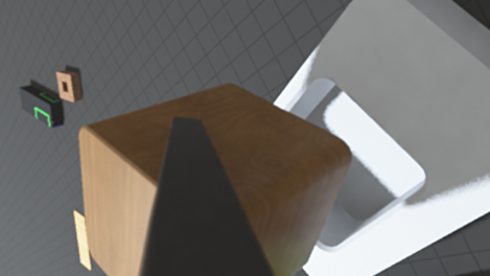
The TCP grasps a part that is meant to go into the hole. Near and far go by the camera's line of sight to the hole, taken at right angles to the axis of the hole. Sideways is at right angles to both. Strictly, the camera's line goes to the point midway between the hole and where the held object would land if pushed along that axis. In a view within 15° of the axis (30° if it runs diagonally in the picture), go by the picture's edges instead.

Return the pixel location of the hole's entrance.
[323, 170]

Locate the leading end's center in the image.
[264, 175]

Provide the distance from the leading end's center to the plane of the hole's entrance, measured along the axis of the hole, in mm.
35.4

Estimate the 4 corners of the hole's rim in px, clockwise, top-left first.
[319, 71], [432, 181], [326, 253], [246, 161]

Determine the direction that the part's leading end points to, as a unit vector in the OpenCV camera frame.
[0.76, -0.35, 0.54]

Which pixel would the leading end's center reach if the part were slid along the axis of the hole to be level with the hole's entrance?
[310, 150]

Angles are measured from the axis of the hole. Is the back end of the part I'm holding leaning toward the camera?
No.

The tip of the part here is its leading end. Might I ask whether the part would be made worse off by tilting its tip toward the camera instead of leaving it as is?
Yes

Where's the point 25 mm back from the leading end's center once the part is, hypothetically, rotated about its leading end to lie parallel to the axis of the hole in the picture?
[223, 197]

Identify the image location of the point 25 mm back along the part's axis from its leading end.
[220, 198]

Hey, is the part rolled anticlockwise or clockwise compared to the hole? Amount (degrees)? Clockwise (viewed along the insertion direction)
21° anticlockwise

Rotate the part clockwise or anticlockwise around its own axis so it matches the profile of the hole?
clockwise

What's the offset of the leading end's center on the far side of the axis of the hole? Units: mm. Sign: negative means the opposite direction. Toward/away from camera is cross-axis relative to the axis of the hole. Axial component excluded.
0.1
